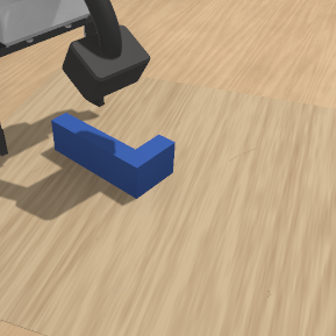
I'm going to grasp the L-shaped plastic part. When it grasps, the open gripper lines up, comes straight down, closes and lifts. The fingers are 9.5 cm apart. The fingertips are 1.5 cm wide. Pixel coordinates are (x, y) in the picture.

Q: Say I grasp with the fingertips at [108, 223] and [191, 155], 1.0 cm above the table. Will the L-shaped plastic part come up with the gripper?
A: No
